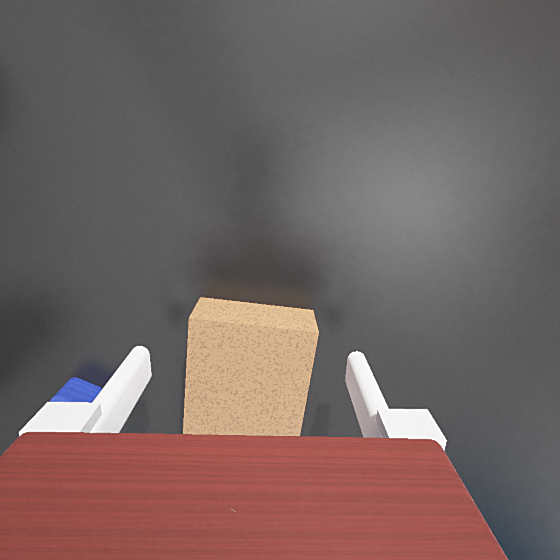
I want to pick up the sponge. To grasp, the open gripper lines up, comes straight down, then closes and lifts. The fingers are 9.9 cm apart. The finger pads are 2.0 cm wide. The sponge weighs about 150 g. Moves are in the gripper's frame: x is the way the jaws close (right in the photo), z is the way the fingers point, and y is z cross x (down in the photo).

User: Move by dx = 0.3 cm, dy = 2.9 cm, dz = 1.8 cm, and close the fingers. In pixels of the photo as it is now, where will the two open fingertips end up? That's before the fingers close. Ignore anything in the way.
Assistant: (170, 389) and (340, 393)

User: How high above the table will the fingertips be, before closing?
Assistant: 1.3 cm

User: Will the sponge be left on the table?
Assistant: No
